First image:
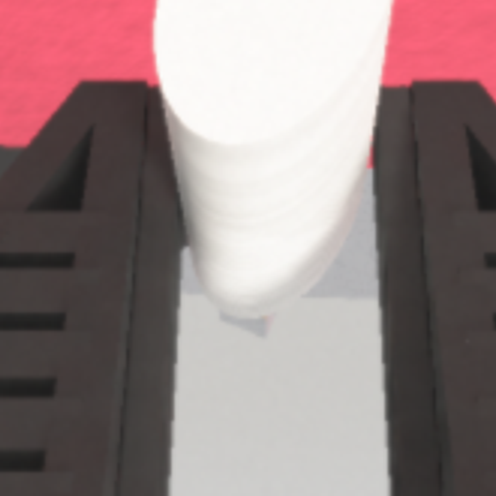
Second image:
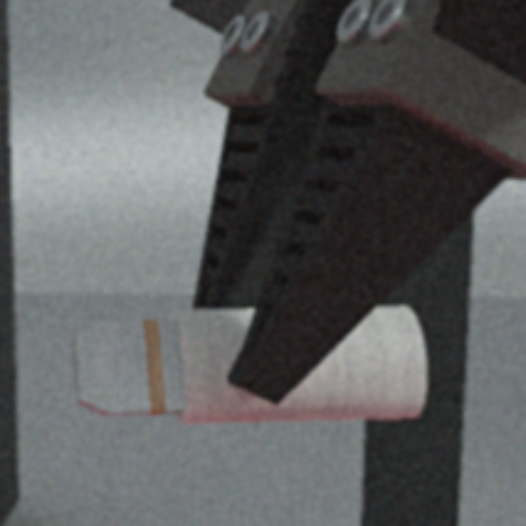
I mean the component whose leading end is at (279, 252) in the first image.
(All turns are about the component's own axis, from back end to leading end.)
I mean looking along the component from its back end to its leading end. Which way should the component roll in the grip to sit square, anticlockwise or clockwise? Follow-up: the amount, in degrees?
22° anticlockwise

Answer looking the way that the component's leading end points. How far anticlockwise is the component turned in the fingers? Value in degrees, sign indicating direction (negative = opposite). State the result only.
-22

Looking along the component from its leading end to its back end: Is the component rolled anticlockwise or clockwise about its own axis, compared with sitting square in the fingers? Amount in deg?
22° anticlockwise

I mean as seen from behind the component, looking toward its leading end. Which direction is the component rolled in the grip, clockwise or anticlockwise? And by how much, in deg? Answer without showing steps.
22° clockwise

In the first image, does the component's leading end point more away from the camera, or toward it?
away
